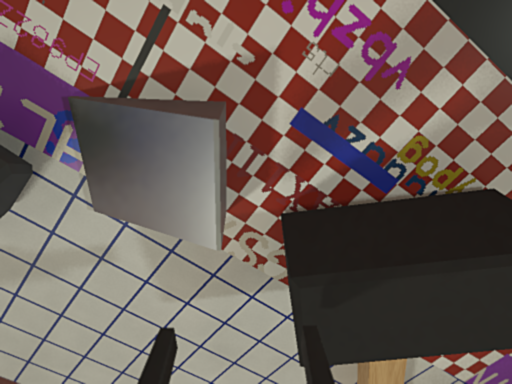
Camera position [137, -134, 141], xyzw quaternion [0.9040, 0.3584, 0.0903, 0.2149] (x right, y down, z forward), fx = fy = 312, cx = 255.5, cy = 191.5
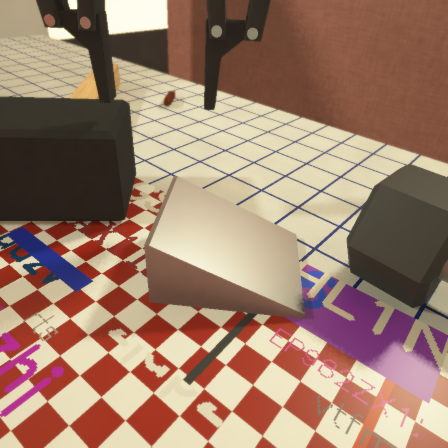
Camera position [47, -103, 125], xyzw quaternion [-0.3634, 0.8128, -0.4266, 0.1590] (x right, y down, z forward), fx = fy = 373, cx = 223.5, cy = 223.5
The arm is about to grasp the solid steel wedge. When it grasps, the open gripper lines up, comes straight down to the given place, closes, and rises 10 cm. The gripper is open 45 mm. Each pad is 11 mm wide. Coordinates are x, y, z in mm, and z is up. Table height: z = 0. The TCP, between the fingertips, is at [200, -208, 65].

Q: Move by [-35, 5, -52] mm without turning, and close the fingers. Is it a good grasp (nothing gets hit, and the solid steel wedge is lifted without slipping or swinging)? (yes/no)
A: no

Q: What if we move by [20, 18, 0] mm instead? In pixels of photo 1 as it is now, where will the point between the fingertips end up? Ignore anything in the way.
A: [313, 339]

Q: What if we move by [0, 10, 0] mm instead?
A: [257, 323]

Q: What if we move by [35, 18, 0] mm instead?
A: [340, 355]

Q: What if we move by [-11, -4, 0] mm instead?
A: [208, 328]

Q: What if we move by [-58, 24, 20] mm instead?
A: [110, 236]

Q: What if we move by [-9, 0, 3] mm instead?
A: [218, 331]

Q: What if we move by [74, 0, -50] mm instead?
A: [338, 320]
